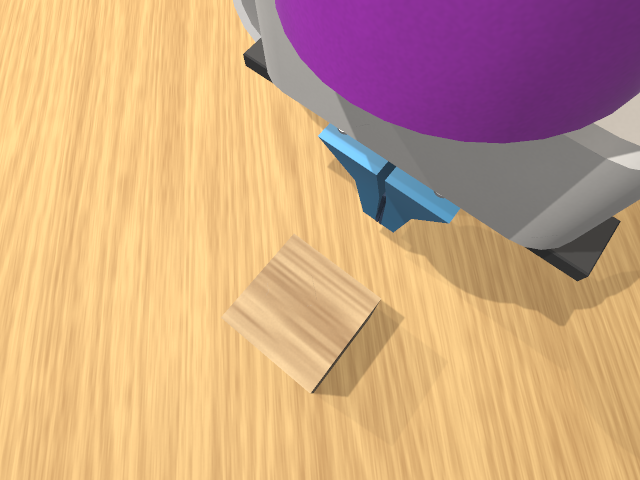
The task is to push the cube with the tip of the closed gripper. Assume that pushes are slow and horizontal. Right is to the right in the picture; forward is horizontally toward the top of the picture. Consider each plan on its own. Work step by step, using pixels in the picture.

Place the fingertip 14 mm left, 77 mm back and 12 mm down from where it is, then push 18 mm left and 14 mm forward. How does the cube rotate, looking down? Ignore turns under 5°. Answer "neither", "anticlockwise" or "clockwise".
Center of mass: (304, 317)
Path: (357, 404) to (311, 366)
Looking along the push, its line passes 13 mm left of the center of mass.
Pushing on the left turns it clockwise.
Answer: clockwise

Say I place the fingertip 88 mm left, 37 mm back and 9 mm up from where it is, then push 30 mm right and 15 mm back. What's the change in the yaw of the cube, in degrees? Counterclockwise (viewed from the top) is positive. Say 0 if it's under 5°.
Center of mass: (304, 317)
Path: (161, 291) to (238, 330)
Looking along the push, its line passes 16 mm right of the center of mass.
Pushing on the right turns it counterclockwise.
Answer: 16
